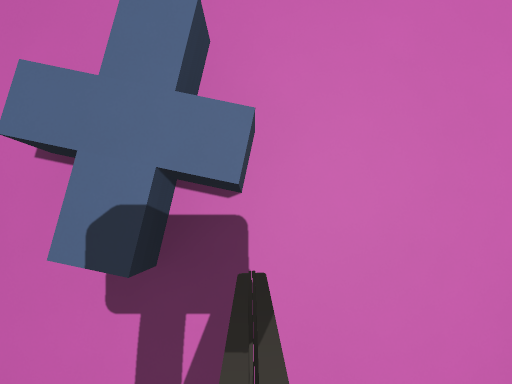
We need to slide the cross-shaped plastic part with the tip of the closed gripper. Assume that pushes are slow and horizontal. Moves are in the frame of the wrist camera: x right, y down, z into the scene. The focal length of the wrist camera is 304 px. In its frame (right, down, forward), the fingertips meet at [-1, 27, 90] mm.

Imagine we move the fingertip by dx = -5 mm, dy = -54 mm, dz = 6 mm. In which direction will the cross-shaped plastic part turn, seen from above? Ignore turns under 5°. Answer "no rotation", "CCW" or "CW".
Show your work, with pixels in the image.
The push goes from [252, 282] to [235, 104].
In the image, it goes mostly up.
The center of mass is at [142, 132]. Projected to the push's height, it's at [132, 124].
The push's line passes right of the center of mass.
Pushing up, right of the center of mass, turns it counterclockwise.
Answer: CCW
